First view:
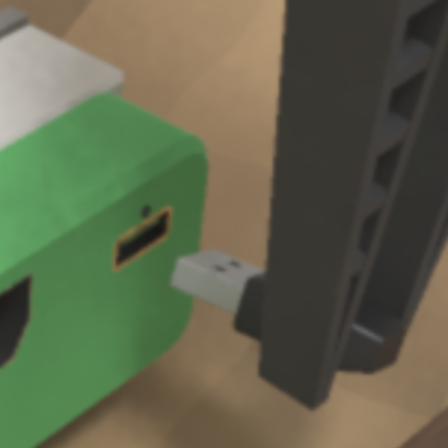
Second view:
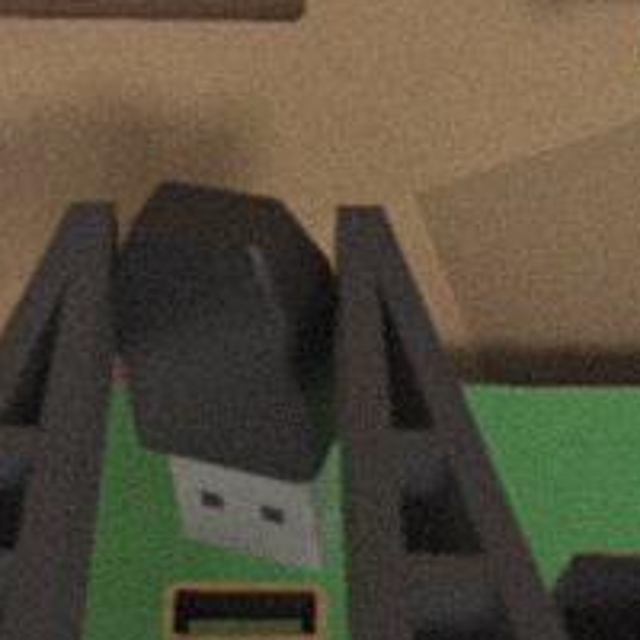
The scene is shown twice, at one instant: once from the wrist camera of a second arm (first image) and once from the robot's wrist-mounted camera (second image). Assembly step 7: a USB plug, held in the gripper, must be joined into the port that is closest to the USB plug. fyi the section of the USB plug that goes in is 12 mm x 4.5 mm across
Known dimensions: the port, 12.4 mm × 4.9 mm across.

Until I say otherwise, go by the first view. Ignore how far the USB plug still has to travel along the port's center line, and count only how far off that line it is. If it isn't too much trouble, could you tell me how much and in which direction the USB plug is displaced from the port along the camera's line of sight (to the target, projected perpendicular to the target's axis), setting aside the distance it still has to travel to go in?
1.6 mm toward the camera

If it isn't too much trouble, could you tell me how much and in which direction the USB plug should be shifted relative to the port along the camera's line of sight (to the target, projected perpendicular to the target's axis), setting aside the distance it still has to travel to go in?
1.6 mm away from the camera

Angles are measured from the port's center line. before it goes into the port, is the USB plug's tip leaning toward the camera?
yes

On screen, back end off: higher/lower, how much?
Higher, 5.2°

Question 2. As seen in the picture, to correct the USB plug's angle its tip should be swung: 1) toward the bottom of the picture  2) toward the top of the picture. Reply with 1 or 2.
2

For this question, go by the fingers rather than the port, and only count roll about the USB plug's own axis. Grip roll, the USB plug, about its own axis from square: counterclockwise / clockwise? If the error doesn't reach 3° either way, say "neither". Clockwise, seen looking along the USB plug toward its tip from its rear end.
clockwise

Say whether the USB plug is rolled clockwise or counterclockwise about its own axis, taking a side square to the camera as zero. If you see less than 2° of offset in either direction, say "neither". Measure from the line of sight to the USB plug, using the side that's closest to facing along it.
counterclockwise

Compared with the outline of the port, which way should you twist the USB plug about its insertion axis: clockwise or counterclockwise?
Twist it counterclockwise.

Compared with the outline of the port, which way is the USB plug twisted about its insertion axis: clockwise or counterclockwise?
It's twisted clockwise.

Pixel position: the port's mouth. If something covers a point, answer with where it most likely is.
(142, 238)

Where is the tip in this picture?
(190, 266)

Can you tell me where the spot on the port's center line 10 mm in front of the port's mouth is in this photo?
(192, 266)

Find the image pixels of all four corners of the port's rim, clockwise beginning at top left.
(117, 242), (168, 209), (166, 234), (115, 268)

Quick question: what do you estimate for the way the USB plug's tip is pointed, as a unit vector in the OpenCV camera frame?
[-0.82, -0.39, 0.41]

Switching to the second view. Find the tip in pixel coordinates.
(261, 535)

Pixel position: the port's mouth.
(245, 612)

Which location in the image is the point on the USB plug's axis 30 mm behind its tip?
(213, 251)

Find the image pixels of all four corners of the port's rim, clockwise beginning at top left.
(174, 589), (316, 591), (317, 636), (171, 634)

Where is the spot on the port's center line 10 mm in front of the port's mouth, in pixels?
(245, 531)

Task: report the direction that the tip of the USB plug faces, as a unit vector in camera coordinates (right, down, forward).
[0.12, 0.81, 0.57]

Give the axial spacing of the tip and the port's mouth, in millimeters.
10.6 mm

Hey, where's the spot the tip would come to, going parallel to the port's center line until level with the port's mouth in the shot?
(260, 621)

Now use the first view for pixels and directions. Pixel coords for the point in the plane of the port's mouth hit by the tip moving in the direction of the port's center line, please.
(137, 237)

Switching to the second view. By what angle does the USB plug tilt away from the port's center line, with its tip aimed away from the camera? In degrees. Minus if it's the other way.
+0.7

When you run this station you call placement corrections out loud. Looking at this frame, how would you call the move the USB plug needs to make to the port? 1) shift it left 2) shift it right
1

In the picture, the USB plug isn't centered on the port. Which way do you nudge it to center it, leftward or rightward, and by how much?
Leftward, 1.3 mm
